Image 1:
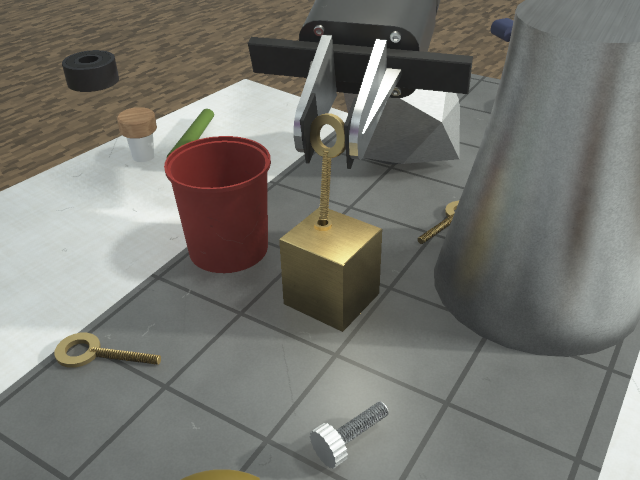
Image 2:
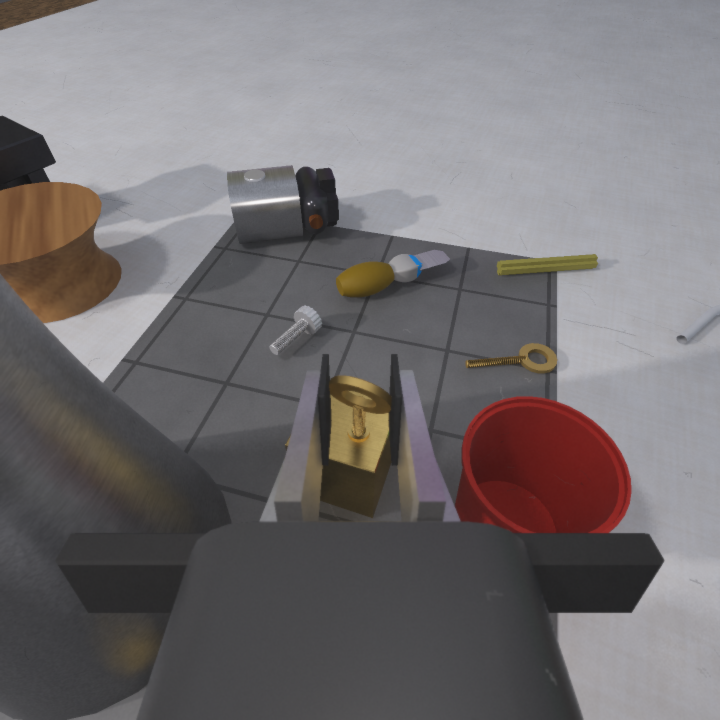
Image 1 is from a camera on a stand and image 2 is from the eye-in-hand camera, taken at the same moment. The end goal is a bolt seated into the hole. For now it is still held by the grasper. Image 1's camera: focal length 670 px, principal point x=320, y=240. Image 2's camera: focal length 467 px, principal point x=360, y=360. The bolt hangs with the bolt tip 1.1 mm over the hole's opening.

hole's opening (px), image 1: x=322, y=222
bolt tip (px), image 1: x=323, y=219
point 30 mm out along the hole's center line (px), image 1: x=321, y=159
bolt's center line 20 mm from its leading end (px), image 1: x=326, y=172
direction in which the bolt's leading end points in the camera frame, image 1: [-0.05, 0.94, 0.34]
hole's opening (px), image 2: x=358, y=429
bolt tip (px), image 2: x=358, y=430
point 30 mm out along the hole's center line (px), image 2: x=358, y=372
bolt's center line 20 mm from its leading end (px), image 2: x=359, y=412
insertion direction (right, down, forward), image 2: [0.00, 0.66, 0.75]
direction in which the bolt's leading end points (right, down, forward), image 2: [-0.02, 0.41, 0.91]
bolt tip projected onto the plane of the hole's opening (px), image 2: x=358, y=432
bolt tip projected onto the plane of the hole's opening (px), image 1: x=323, y=221
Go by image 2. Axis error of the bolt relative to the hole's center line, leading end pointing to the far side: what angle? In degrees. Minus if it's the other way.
+17.2
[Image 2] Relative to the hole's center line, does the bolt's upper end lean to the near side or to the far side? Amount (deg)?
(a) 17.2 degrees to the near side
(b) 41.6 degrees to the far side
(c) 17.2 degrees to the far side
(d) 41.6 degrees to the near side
a
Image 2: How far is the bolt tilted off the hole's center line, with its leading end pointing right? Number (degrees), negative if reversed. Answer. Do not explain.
-0.8
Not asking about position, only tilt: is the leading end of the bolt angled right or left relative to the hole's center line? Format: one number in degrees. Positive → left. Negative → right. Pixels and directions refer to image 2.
+0.8
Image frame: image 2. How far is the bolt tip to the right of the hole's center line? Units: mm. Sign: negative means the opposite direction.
0
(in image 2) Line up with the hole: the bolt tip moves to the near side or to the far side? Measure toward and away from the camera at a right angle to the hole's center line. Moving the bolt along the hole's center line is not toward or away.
far side
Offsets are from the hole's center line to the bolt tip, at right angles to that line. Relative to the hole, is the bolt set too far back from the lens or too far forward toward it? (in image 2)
Too far forward toward the lens, 1 mm.
